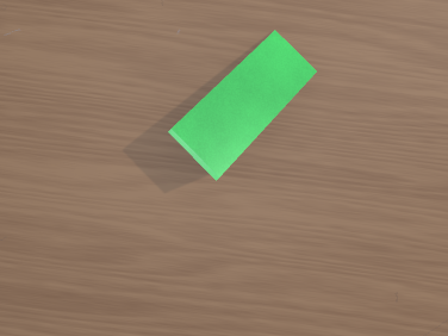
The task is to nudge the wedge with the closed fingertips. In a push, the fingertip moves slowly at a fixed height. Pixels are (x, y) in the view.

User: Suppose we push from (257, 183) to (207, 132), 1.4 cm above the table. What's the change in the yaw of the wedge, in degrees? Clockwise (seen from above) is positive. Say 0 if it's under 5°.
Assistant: 29
